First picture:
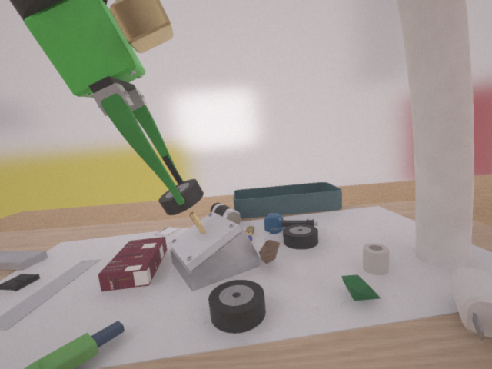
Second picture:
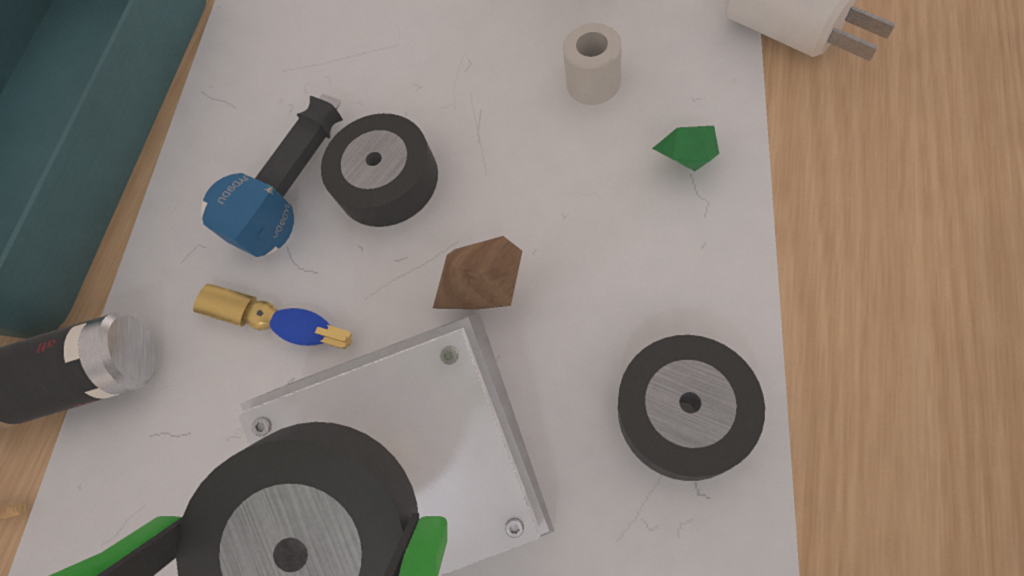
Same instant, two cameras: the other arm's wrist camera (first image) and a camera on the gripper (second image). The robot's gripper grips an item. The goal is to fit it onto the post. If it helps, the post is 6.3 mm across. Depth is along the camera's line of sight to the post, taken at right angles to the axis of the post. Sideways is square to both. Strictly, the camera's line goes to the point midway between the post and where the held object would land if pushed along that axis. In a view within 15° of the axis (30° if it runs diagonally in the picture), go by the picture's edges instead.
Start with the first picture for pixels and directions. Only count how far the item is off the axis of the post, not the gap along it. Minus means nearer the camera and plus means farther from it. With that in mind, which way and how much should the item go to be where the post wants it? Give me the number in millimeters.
-7.1 mm

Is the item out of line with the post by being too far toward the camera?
No

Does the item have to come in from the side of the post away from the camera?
Yes
